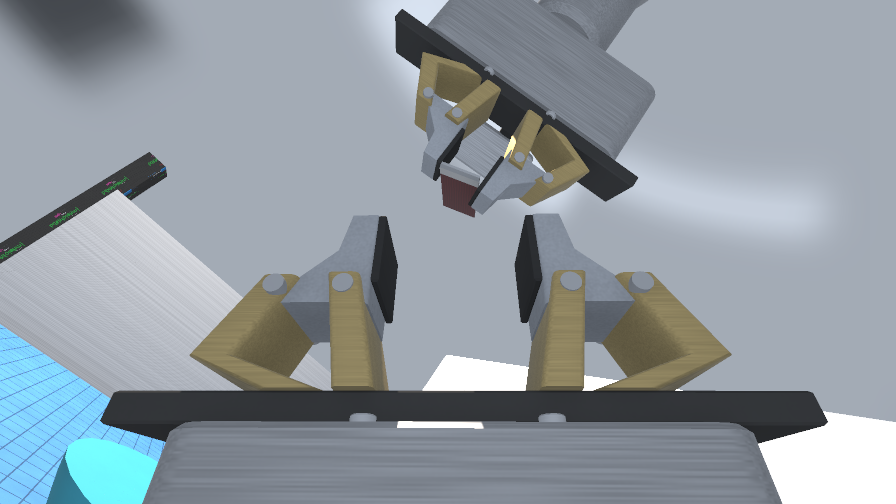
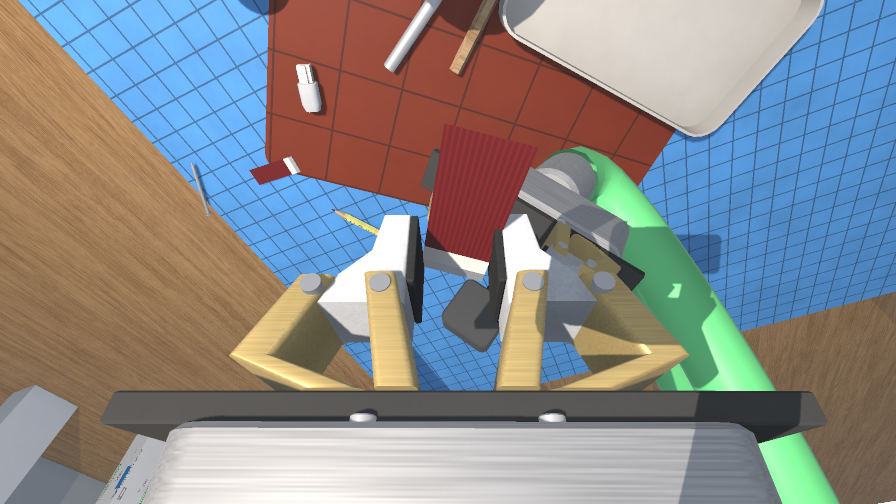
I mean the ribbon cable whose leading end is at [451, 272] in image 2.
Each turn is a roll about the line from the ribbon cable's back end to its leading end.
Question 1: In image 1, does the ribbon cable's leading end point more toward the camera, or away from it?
Toward
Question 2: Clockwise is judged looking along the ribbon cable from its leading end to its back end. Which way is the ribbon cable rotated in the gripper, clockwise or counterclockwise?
Counterclockwise
